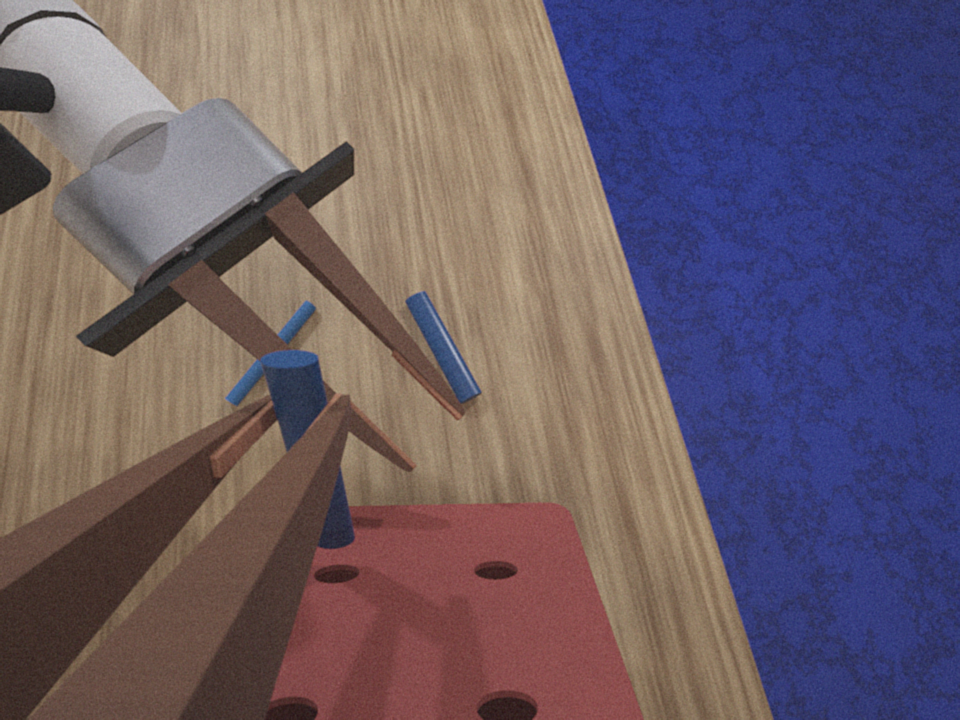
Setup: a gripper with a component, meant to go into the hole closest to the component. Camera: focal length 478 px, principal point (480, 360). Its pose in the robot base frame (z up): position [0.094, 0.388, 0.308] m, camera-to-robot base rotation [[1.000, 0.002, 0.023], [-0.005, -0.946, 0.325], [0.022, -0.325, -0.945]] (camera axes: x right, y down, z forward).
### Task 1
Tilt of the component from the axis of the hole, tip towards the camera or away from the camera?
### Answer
away
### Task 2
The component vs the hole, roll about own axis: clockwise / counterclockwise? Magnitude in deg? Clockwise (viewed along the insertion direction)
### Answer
clockwise, 1 deg
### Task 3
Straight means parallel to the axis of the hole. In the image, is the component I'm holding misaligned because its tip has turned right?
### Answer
Yes
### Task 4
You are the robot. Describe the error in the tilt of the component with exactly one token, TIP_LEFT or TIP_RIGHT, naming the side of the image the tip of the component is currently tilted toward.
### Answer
TIP_RIGHT
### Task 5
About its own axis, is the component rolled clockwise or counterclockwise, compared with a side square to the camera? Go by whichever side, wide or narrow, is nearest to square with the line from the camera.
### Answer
clockwise
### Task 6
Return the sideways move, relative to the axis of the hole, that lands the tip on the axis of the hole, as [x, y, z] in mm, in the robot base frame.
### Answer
[-0.1, -0.2, 0.2]
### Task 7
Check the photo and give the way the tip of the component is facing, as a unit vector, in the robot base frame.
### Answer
[0.00, -0.61, -0.79]
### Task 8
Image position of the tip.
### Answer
(333, 538)
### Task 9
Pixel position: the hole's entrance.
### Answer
(336, 573)
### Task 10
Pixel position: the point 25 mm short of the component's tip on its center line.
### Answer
(322, 494)
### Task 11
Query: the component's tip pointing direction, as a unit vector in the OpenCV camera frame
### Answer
[-0.01, 0.83, 0.55]
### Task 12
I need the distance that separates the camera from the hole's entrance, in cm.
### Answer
21.4 cm
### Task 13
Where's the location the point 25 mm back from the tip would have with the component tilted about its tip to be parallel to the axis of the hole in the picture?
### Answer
(327, 481)
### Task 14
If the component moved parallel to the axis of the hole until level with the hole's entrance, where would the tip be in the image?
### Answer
(337, 573)
